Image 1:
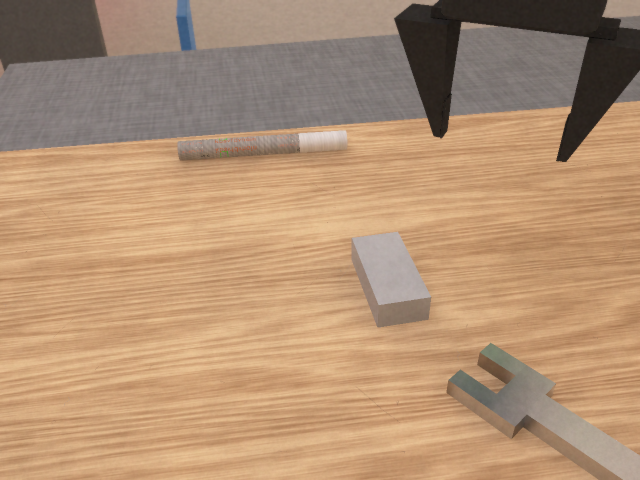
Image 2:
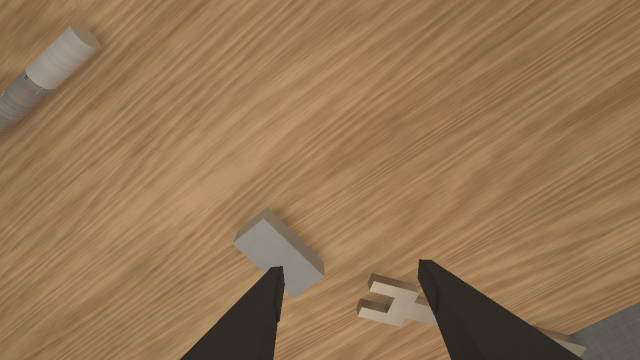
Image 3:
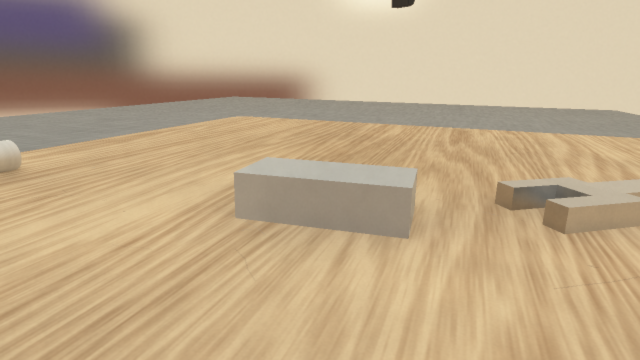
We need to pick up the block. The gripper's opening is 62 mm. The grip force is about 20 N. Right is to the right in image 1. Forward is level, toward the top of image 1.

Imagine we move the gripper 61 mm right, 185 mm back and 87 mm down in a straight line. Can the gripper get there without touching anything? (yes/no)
no
